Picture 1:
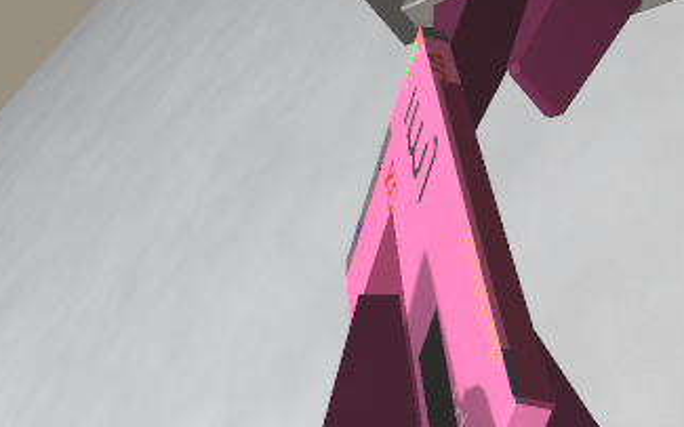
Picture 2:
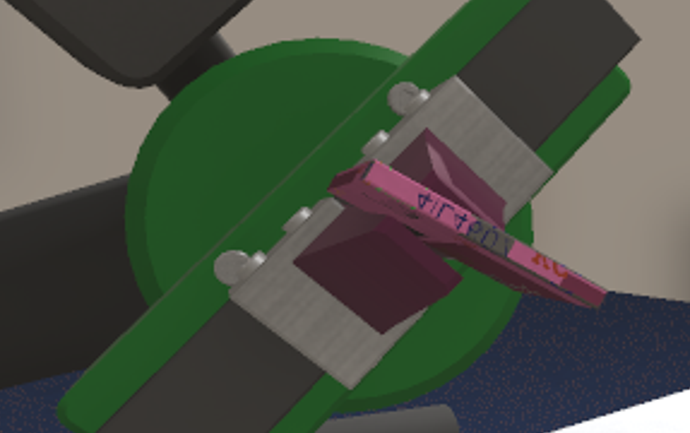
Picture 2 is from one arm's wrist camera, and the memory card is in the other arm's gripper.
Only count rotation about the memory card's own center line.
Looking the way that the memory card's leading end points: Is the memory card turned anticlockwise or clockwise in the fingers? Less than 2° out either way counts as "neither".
clockwise
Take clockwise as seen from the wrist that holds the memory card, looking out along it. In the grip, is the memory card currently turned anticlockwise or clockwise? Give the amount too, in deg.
clockwise, 14°
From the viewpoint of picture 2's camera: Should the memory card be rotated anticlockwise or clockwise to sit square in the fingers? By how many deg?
clockwise, 14°
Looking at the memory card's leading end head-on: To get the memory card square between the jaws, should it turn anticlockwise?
no
